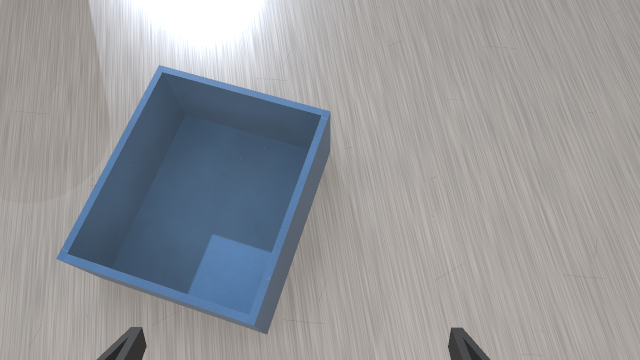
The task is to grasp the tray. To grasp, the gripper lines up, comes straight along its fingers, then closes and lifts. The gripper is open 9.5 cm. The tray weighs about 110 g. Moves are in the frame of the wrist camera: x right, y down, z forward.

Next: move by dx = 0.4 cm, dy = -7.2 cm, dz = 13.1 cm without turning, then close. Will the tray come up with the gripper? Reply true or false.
true
